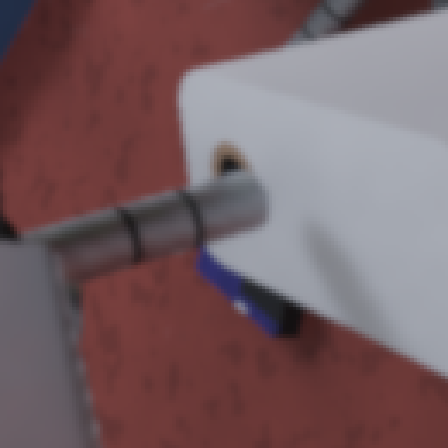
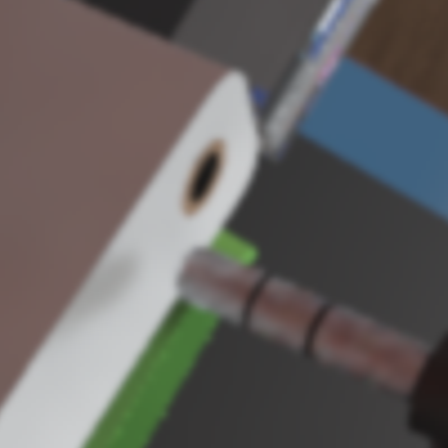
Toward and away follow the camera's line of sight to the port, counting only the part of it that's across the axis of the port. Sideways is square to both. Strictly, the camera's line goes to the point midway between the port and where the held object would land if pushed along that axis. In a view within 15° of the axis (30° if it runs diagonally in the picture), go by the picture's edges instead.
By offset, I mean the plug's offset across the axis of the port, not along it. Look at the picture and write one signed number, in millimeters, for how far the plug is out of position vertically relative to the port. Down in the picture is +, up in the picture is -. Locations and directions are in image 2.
+10.0 mm

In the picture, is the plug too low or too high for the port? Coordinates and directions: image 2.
It's too low in the picture.

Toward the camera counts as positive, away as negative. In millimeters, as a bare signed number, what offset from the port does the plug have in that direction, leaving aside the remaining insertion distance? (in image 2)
2.2

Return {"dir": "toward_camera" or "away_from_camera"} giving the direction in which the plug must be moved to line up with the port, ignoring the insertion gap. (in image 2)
{"dir": "away_from_camera"}
